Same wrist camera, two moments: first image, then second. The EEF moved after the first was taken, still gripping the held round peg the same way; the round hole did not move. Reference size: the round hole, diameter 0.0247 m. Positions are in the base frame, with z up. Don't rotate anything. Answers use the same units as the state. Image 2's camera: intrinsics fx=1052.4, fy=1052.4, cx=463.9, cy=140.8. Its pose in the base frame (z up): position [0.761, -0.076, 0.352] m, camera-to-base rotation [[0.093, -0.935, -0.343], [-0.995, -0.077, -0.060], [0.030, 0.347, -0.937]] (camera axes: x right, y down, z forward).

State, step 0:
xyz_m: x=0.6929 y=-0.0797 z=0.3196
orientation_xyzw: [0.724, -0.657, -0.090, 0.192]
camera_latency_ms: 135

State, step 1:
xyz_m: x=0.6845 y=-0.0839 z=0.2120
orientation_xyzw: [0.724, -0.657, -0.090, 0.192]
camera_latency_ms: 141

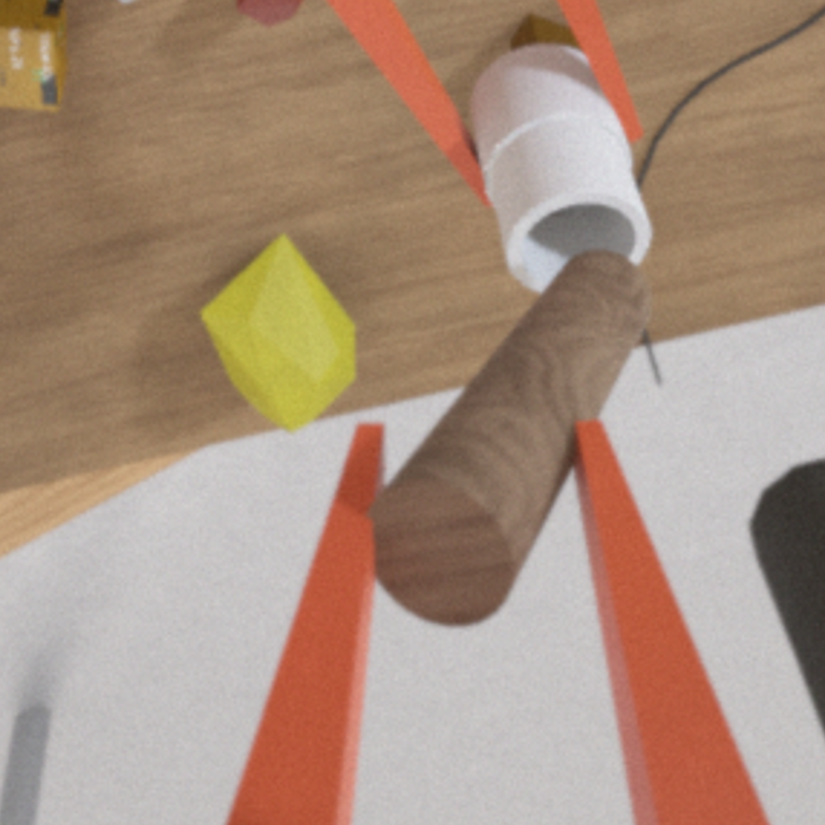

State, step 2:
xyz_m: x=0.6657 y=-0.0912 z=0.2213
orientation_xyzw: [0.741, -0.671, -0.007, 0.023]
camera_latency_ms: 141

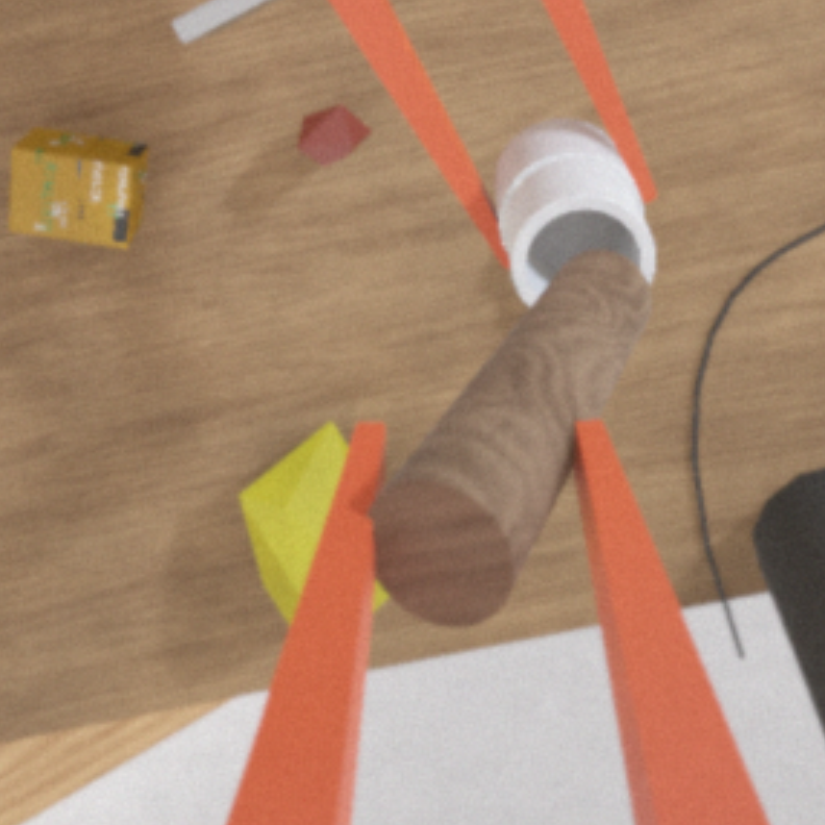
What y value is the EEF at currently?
-0.0912 m

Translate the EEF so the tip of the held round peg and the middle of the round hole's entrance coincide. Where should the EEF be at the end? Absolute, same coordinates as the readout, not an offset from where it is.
x=0.6663 y=-0.0890 z=0.2079

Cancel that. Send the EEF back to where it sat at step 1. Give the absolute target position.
x=0.6845 y=-0.0839 z=0.2120

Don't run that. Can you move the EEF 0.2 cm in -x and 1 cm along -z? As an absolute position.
x=0.6637 y=-0.0912 z=0.2113
